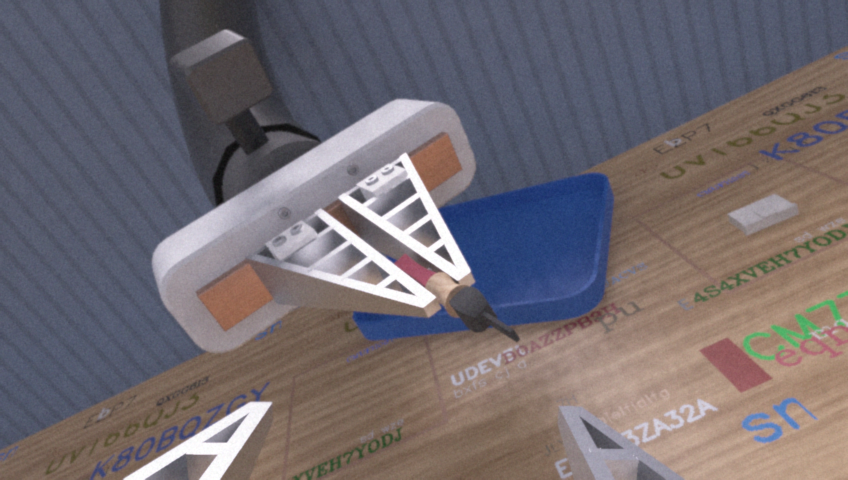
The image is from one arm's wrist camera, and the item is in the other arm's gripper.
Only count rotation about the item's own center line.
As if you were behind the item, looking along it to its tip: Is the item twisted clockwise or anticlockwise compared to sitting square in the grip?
clockwise

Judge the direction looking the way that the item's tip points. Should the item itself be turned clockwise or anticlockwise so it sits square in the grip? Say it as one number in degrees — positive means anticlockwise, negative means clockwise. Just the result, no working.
8
